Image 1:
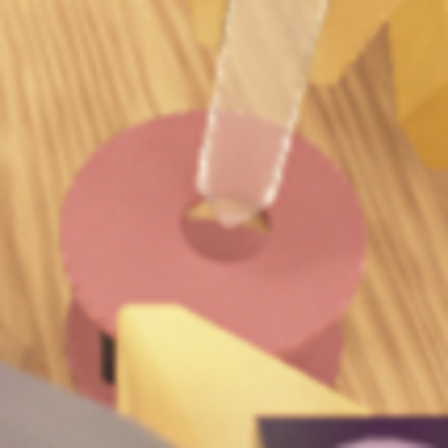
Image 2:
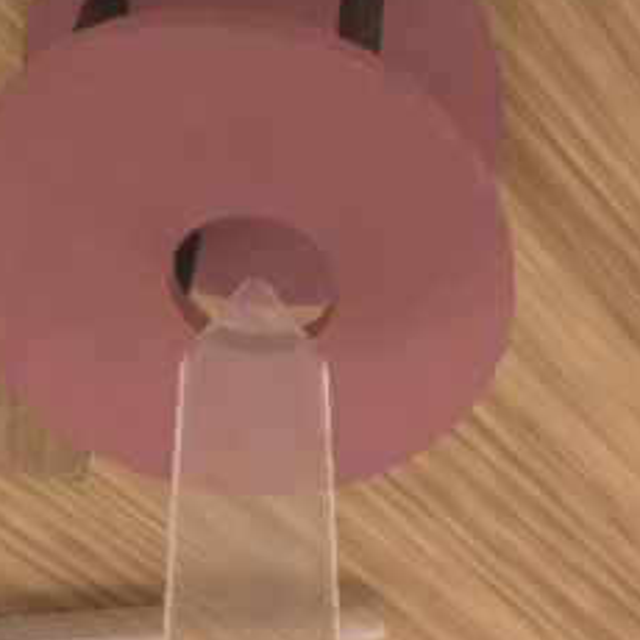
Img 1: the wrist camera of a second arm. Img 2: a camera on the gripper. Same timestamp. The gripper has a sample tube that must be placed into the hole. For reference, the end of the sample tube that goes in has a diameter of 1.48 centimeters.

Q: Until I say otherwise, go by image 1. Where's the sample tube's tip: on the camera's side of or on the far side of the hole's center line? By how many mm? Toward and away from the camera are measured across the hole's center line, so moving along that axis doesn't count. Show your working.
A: Image 1: tip at (229, 218), hole at (225, 225)
Image 2: tip at (255, 293), hole at (253, 288)
Let g be the gap along the axis, d the offset away from image 1's camera, and s the offset to the right in image 1
s ≈ 0.5 mm
In image 1 it looks 1.5 mm out along the axis: 0.58 g + 0.81 d = 1.5
In image 2 it looks 0.5 mm out along the axis: 0.6 g - 0.69 d - 0.41 s = 0.5
Solving: g = 1.8 mm, d = 0.6 mm
Answer: 0.6 mm to the far side
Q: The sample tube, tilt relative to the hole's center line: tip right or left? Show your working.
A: Tip at (229, 218)
50 mm back along its center line: (263, 67)
If it were straight, that would be at (247, 47)
The difference has a component of 18.3 px right
At about 5.87 px/mm, that's 18.3 / 5.87 = 3.1 mm
Its back end leans asin(3.1 / 50) = 4° that way, so its tip points left
Answer: Left
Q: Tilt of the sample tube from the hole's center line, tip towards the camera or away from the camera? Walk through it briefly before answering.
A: If it were straight, the sample tube would be seen about 36° from end-on
It's seen about 32° from end-on
Its back end leans 36 - 32 = 4° towards the camera, so its tip points away from the camera
Answer: Away
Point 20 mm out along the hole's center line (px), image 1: (231, 163)
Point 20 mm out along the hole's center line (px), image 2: (234, 411)
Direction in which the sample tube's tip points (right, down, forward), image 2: [-0.08, -0.78, 0.62]
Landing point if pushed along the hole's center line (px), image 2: (256, 283)
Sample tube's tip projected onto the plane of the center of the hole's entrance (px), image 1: (228, 223)
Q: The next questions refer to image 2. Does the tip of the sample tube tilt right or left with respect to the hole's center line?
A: Left
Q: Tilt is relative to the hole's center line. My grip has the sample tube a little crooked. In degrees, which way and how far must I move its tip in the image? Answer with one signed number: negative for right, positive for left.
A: -5°
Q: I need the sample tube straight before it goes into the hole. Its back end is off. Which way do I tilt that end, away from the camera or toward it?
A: Toward the camera.
